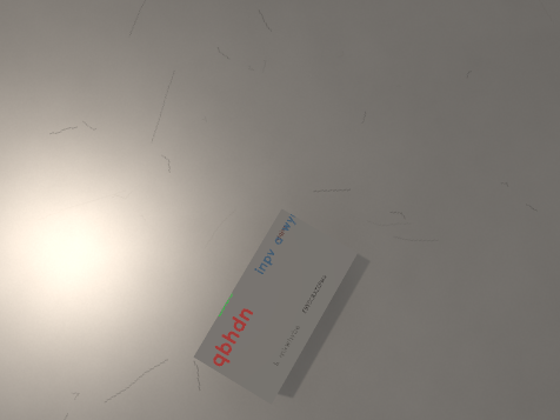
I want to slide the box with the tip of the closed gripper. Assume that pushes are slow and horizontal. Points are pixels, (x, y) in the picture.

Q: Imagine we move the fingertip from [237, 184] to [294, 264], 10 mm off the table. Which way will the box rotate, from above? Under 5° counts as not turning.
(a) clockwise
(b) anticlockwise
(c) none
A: a
